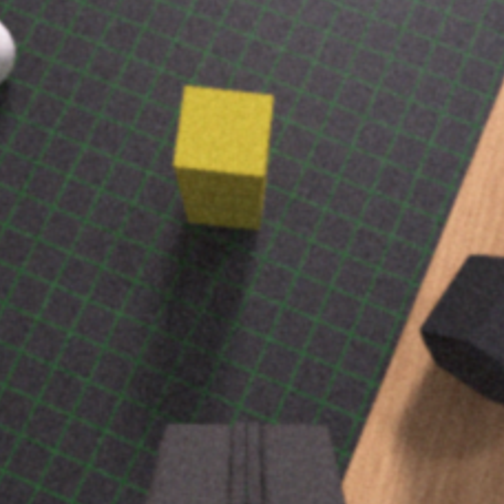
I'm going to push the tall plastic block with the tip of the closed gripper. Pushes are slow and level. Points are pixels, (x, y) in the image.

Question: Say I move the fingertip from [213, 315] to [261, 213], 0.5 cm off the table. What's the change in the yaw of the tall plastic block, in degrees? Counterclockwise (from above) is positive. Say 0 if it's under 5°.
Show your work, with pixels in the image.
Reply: In the image, it goes mostly up.
The center of mass is at [226, 165]. Projected to the push's height, it's at [228, 189].
The push's line passes right of the center of mass.
Pushing up, right of the center of mass, turns it counterclockwise.
Answer: 19
